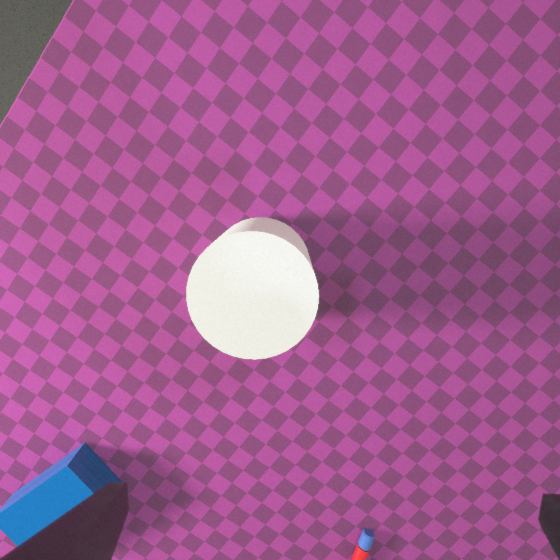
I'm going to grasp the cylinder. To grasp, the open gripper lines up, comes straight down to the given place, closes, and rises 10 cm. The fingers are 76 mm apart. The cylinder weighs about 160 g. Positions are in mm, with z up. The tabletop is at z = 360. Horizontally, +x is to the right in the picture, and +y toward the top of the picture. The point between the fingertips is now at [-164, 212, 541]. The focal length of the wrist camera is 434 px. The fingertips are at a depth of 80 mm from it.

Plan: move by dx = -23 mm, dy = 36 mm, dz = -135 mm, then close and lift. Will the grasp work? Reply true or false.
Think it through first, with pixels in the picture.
Open fingertips: [174, 224] and [335, 228]
Their height above the table: 46 mm
Way in: clear.
The fingers overlap it by 22 mm from their tips.
They meet a corner or a slope.
That's too steep for friction to hold.
Answer: false
